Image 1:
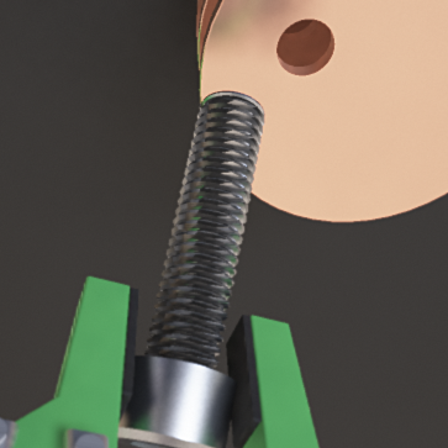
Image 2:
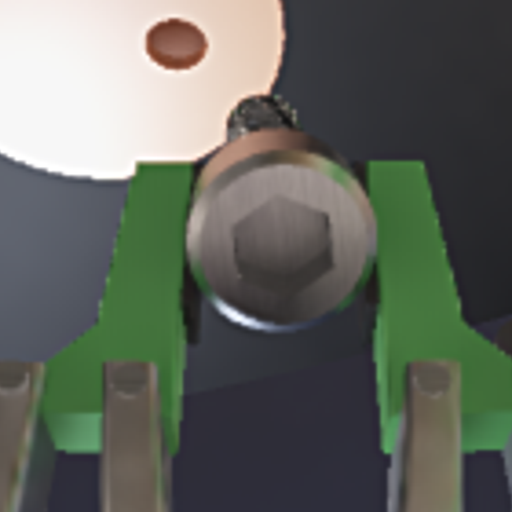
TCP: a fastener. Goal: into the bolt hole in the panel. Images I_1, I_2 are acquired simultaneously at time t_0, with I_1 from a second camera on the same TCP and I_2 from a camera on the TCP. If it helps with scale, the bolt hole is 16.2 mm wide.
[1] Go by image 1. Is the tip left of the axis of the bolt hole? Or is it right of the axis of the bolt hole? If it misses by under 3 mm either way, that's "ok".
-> Left
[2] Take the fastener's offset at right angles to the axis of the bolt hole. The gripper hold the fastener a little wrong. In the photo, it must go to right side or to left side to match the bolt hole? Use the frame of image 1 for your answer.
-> Right side
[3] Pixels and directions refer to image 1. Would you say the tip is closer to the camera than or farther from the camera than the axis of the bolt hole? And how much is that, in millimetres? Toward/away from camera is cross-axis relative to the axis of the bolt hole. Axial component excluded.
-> Closer, 8.1 mm
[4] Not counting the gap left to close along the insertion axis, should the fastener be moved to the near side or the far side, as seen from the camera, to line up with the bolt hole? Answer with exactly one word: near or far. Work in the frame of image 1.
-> far
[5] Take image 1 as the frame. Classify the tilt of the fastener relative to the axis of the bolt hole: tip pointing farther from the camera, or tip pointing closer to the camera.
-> Closer
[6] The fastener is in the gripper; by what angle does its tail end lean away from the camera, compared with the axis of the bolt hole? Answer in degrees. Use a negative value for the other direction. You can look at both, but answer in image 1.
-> 24
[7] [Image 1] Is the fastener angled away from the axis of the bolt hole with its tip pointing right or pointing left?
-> Right
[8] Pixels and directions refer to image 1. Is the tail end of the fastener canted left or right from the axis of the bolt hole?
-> Left
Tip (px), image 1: [233, 109]
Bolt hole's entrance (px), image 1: [305, 48]
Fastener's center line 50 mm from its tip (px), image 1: [191, 307]
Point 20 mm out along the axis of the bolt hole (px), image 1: [316, 79]
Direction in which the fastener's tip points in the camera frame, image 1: [0.20, -0.93, 0.31]
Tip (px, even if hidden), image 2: [261, 129]
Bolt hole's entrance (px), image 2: [175, 45]
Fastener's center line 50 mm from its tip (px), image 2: [272, 187]
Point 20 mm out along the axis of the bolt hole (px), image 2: [168, 95]
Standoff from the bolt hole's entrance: 38.6 mm
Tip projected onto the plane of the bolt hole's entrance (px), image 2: [262, 25]
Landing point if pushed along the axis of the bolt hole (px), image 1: [224, 43]
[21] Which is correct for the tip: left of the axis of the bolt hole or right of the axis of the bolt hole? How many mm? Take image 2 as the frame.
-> Right, 21.3 mm
